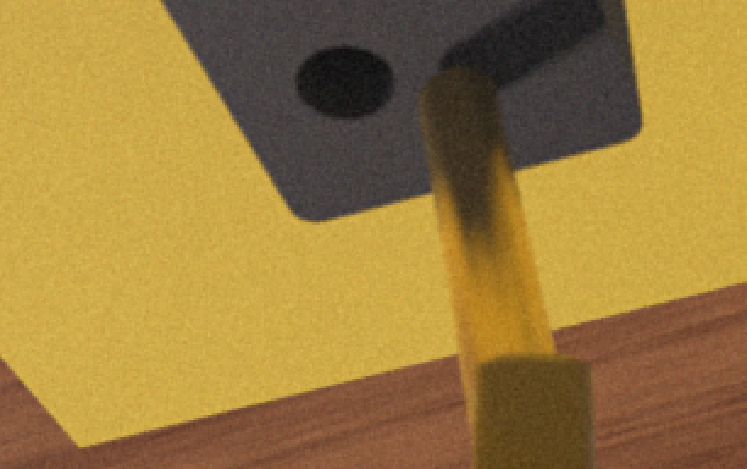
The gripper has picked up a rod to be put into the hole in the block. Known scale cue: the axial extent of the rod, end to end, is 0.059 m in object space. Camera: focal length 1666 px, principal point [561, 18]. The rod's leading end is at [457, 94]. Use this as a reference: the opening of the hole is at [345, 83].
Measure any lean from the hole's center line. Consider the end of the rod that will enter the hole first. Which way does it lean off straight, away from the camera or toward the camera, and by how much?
Away from the camera, 4°
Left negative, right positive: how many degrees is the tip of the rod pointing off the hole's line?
-6°
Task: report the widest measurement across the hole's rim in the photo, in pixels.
101 px
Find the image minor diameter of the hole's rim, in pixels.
74 px
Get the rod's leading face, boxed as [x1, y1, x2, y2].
[423, 68, 490, 120]
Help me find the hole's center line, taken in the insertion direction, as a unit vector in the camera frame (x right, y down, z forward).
[-0.07, -0.65, 0.76]
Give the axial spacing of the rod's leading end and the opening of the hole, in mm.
1.7 mm
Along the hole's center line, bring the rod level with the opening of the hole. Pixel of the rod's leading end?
[456, 81]
